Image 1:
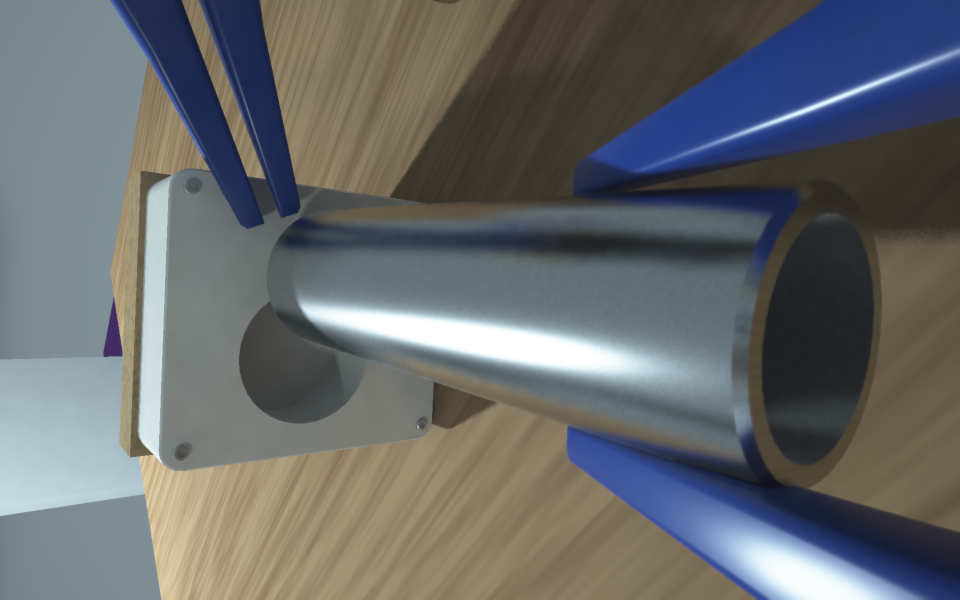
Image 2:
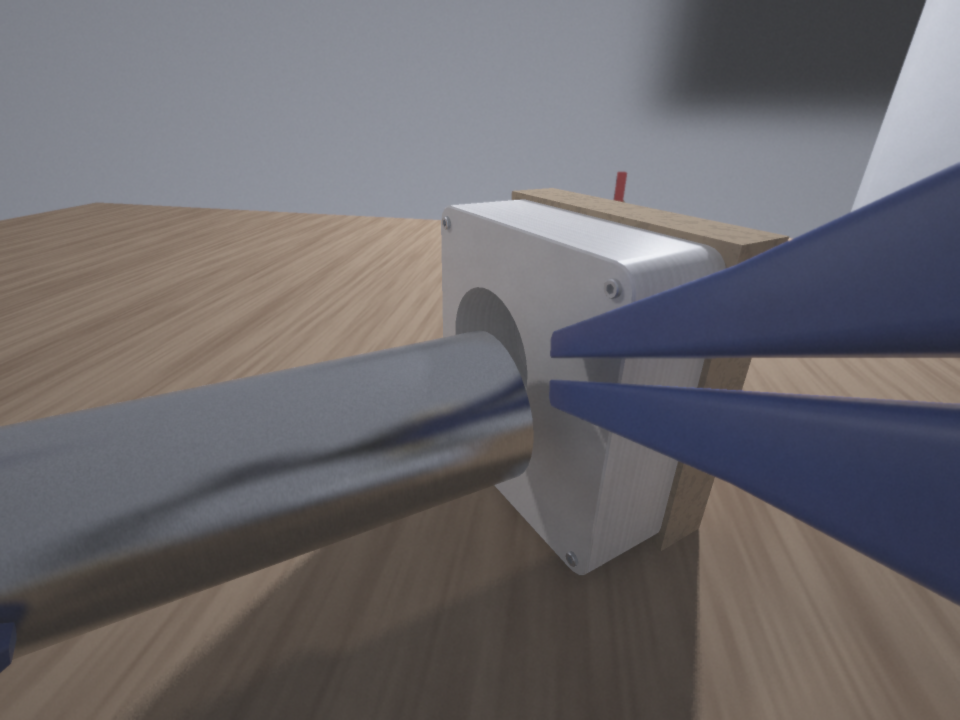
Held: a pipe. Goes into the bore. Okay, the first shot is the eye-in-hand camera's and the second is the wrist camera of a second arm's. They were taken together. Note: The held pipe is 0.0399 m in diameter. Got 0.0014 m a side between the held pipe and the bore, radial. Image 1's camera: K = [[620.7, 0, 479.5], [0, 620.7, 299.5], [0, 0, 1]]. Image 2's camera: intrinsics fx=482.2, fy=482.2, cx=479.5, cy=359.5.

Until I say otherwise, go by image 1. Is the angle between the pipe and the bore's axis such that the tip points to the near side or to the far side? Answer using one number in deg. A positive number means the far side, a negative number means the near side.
0
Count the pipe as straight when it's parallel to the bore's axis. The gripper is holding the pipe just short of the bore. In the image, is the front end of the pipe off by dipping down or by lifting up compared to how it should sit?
up
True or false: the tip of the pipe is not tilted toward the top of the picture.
False
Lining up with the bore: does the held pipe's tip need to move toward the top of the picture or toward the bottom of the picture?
Down
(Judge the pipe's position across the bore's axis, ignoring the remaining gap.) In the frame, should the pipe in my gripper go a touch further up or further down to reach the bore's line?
down
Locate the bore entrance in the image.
(307, 356)
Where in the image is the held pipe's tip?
(332, 277)
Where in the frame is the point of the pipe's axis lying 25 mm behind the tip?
(374, 282)
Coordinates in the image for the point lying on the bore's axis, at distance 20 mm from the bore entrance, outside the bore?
(336, 363)
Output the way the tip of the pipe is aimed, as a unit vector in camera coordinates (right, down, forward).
[-0.63, -0.08, 0.78]
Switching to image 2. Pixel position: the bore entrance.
(487, 354)
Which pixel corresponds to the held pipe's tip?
(491, 404)
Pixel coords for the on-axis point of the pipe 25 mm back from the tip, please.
(401, 429)
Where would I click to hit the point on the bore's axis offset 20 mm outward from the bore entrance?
(430, 368)
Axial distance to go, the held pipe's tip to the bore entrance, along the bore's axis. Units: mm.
14.4 mm
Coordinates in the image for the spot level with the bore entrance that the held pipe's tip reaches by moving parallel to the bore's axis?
(534, 390)
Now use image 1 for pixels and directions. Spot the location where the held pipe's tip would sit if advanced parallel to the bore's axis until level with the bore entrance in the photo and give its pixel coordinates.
(312, 277)
